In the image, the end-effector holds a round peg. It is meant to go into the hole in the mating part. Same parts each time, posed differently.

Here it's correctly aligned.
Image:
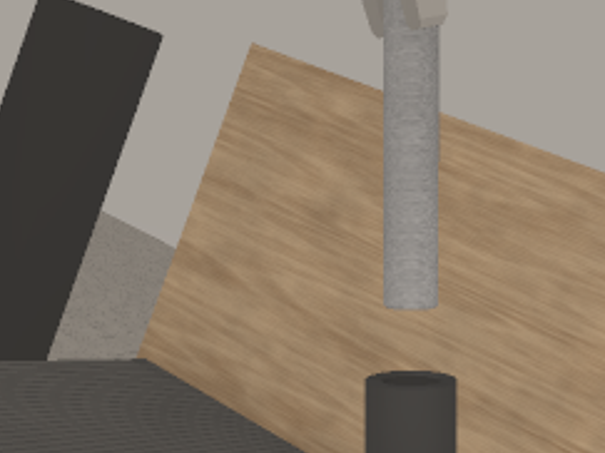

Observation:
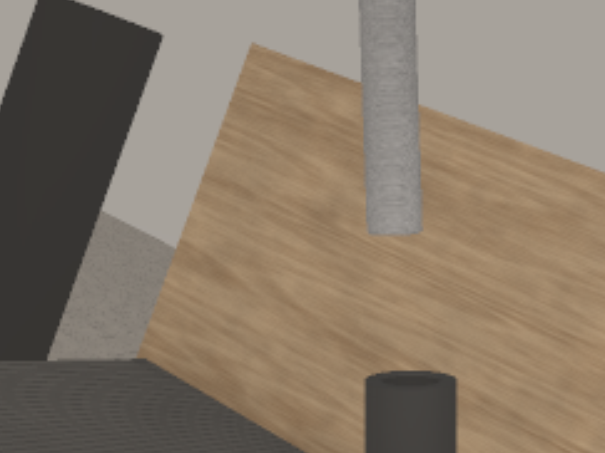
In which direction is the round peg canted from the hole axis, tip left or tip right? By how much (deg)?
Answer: right, 2°
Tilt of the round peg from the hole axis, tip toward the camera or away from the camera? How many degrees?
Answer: away, 1°
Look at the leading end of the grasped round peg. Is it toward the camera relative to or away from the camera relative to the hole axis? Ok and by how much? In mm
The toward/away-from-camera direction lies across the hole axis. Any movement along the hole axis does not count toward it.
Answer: toward, 1 mm
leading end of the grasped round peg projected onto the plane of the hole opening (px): (394, 381)
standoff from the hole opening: 24 mm

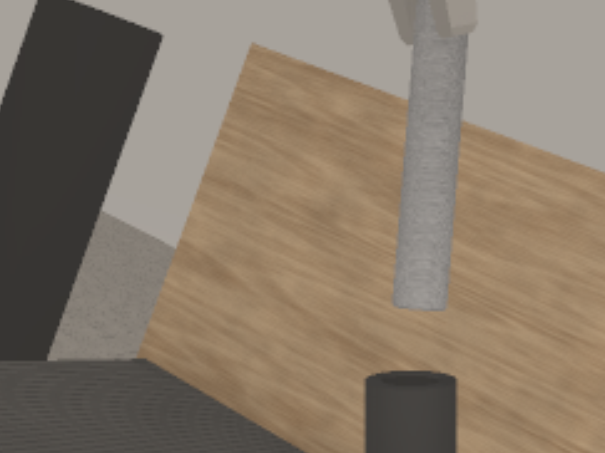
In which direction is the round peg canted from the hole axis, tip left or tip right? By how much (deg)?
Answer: left, 5°
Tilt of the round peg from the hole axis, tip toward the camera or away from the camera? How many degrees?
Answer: toward, 5°
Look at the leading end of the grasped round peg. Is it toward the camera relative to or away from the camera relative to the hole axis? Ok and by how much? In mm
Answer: away, 1 mm
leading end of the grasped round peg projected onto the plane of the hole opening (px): (419, 378)
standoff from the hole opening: 11 mm

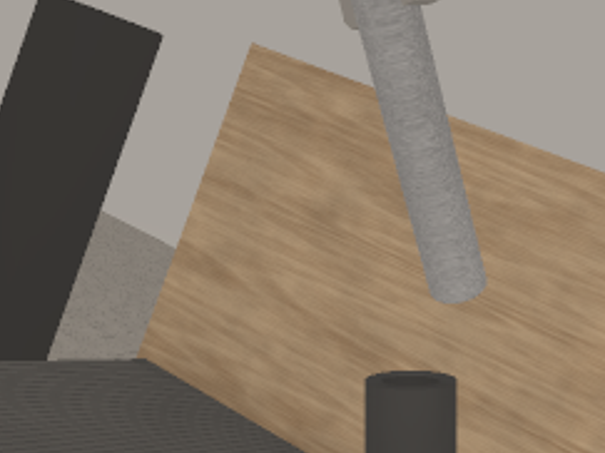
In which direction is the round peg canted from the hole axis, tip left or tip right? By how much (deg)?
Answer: right, 13°
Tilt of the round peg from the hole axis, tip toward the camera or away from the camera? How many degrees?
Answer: away, 25°
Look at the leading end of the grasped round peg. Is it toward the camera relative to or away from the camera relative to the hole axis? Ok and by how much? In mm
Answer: toward, 9 mm
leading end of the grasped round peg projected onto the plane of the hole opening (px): (458, 391)
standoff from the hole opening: 16 mm

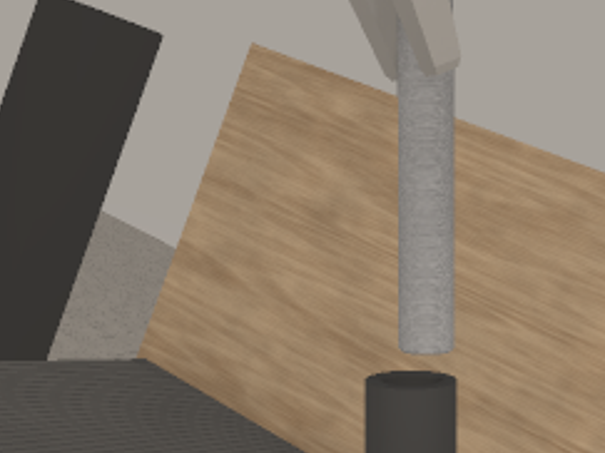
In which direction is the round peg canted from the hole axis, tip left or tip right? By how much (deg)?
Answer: 0°
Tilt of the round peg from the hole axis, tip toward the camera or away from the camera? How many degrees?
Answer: 0°
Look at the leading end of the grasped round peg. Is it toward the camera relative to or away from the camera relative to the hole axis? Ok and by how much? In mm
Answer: toward, 1 mm
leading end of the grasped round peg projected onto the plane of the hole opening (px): (426, 380)
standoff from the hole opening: 5 mm

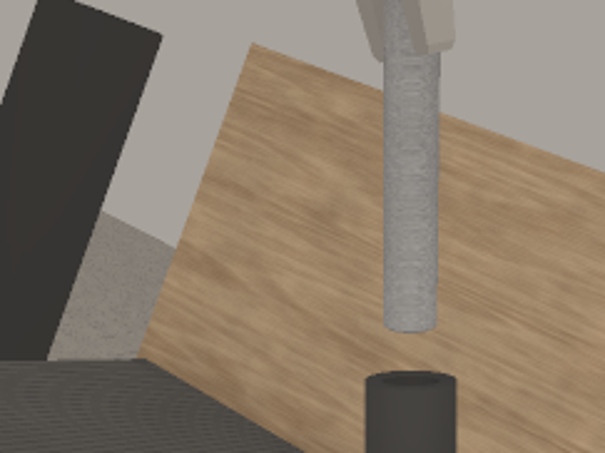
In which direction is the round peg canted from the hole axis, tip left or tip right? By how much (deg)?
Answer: 0°
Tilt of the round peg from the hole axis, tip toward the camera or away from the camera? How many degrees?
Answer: away, 8°
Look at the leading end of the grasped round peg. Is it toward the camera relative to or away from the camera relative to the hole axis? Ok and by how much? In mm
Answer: away, 4 mm
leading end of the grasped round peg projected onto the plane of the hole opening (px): (410, 374)
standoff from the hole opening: 8 mm

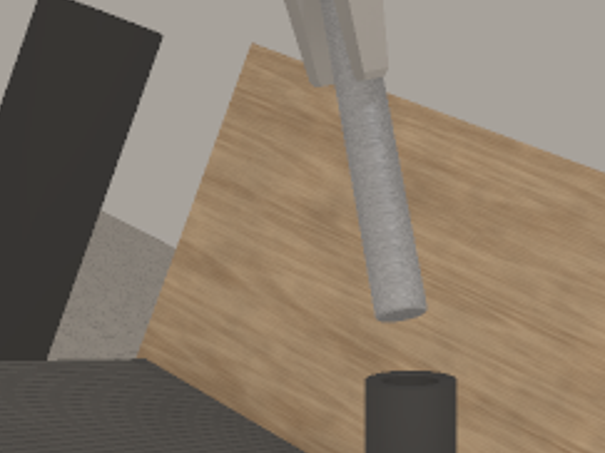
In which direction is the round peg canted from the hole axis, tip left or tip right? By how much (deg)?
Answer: right, 10°
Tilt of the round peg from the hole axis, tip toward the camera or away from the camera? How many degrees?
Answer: toward, 22°
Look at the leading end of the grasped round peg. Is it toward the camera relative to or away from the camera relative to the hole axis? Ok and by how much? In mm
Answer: away, 7 mm
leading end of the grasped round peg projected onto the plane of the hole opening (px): (401, 370)
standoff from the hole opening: 9 mm

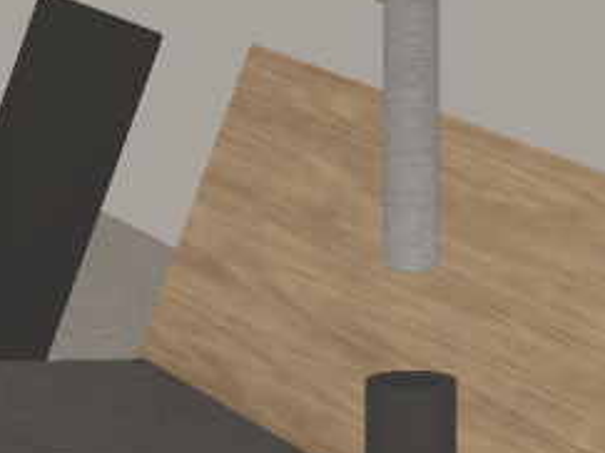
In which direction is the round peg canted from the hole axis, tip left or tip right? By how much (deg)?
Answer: 0°
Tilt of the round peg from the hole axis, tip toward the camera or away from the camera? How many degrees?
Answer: 0°
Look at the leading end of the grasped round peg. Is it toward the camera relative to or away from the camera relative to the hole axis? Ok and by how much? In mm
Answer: 0 mm
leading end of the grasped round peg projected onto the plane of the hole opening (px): (410, 379)
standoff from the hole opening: 18 mm
